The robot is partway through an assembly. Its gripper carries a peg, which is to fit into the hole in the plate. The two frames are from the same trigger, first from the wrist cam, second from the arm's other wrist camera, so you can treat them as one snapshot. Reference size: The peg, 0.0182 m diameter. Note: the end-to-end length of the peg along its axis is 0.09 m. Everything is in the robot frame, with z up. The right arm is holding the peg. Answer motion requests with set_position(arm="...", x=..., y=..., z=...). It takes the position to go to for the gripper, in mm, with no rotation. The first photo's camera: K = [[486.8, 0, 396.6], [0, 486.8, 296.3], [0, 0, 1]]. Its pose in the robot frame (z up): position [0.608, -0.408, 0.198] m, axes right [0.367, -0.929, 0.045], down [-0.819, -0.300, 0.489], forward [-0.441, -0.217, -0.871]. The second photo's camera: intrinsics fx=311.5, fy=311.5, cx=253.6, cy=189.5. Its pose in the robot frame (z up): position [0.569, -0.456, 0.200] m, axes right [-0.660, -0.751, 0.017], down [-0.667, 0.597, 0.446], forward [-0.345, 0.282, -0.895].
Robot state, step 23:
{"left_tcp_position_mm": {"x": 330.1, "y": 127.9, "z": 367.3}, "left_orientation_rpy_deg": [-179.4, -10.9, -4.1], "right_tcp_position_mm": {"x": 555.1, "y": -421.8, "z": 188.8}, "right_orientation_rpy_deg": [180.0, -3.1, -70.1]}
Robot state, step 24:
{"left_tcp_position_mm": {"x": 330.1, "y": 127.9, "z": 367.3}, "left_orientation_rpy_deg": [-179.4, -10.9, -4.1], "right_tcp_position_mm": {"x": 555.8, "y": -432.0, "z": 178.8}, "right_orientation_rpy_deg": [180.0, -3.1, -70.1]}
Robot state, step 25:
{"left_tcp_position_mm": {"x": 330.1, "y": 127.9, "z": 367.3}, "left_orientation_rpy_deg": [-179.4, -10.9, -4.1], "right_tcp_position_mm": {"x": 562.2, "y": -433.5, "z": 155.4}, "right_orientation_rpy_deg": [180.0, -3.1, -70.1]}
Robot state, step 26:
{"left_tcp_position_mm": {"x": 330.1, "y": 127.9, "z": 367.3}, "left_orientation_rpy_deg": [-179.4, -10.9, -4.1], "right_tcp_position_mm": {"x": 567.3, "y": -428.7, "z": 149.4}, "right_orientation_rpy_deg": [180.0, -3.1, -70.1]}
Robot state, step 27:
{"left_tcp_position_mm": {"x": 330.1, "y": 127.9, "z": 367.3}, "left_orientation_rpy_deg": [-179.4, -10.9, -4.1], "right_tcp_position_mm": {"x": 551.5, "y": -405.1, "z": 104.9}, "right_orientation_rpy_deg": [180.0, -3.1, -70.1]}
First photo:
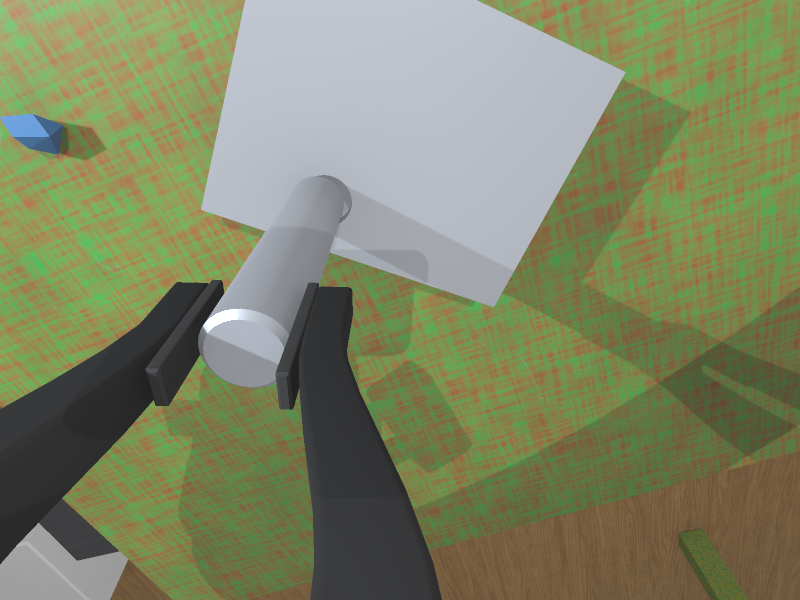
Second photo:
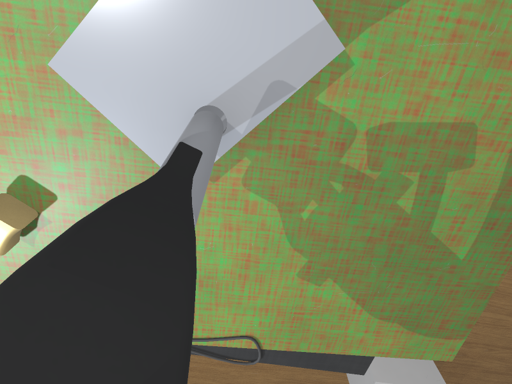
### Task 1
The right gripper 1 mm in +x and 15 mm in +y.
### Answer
set_position(arm="right", x=552.5, y=-390.1, z=104.9)
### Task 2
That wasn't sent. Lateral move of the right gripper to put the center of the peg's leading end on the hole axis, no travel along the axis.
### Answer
set_position(arm="right", x=551.9, y=-407.5, z=104.9)
